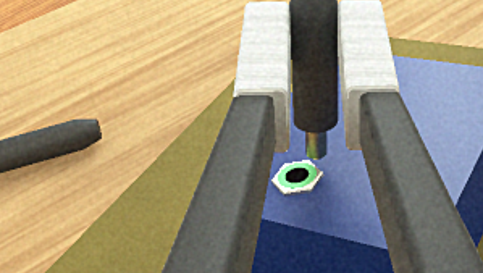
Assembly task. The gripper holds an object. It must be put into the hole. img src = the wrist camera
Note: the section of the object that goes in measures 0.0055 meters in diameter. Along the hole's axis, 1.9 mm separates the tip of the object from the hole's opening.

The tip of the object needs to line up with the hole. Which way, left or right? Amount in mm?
left, 6 mm
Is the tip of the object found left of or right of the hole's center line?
right
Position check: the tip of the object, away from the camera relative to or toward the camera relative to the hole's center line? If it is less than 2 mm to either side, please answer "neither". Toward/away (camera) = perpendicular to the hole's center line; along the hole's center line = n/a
away
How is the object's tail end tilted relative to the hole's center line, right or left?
right
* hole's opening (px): x=296, y=175
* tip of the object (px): x=316, y=155
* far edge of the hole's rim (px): x=295, y=167
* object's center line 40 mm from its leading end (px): x=313, y=18
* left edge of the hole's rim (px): x=284, y=178
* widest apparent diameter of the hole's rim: 25 px
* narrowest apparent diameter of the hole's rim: 15 px
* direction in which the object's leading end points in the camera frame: [0.00, 0.89, 0.46]
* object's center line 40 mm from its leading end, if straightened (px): x=289, y=21
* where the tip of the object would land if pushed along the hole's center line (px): x=317, y=161
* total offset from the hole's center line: 7 mm
